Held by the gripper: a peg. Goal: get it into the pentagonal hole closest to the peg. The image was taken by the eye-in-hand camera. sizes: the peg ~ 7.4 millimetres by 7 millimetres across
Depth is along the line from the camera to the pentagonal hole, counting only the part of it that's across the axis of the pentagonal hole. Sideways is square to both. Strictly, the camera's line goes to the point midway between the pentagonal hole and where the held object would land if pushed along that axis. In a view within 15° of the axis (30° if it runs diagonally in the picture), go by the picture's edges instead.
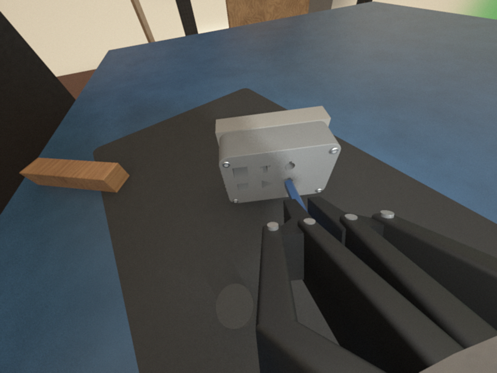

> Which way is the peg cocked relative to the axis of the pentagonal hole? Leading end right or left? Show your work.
Leading end at (288, 183)
20 mm back along its center line: (294, 197)
If it were straight, that would be at (294, 204)
The difference has a component of 2.0 px right
At about 1.45 px/mm, that's 2.0 / 1.45 = 1.4 mm
Its tail end leans asin(1.4 / 20) = 4° that way, so its leading end points left
Answer: Left
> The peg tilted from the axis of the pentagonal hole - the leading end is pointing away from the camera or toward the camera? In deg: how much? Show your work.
If it were straight, the peg would be seen about 53° from end-on
It's seen about 33° from end-on
Its tail end leans 53 - 33 = 20° toward the camera, so its leading end points away from the camera
Answer: 20 degrees away
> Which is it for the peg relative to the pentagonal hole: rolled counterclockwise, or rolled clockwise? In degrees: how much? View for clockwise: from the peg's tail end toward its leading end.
Can't tell exactly from this view: probably between 31 degrees clockwise and 11 degrees counterclockwise. I'd look again from closer, or from another side.
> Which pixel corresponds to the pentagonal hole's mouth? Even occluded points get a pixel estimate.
(287, 181)
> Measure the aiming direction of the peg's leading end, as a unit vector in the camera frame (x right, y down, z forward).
[-0.03, -0.51, 0.86]
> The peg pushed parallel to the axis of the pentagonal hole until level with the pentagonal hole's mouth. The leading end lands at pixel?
(287, 181)
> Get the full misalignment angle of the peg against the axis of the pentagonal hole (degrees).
22
